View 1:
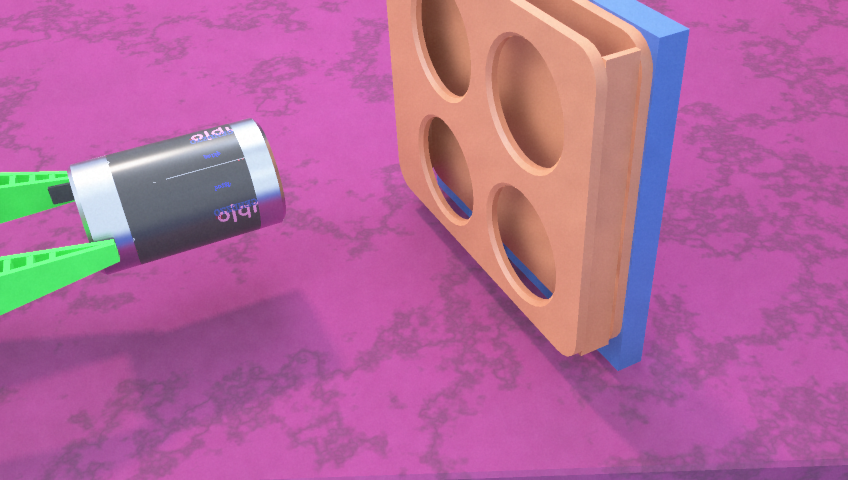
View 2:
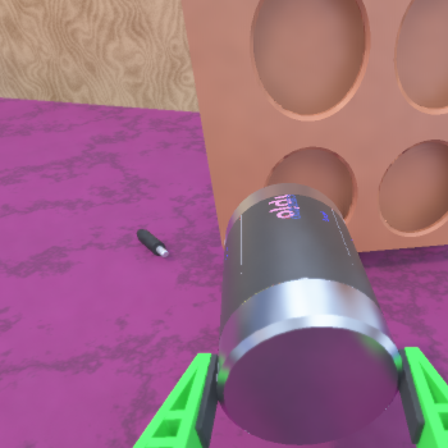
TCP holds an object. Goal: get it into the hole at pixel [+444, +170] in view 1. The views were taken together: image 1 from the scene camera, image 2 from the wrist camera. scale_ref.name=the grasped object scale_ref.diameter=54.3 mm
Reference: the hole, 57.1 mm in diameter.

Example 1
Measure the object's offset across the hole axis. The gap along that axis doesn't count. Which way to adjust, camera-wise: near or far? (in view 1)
Near.
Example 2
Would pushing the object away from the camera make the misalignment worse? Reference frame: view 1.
Yes
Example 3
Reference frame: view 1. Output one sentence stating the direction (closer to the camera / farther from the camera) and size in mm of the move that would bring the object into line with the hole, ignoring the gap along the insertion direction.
Move it 11.6 mm closer to the camera.
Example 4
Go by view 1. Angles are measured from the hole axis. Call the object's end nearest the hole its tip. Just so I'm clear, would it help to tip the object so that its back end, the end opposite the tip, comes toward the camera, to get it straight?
Yes
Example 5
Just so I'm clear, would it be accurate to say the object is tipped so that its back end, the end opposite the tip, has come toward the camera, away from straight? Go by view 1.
No
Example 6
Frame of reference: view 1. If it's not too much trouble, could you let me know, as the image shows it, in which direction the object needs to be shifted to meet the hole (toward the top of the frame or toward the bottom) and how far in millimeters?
Toward the bottom of the frame, 27.3 mm
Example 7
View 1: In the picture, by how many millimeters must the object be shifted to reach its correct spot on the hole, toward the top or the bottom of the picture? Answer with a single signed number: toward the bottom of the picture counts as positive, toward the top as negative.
+27.3 mm
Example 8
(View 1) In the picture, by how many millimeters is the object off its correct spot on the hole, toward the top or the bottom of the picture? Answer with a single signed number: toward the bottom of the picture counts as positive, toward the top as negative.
-27.3 mm
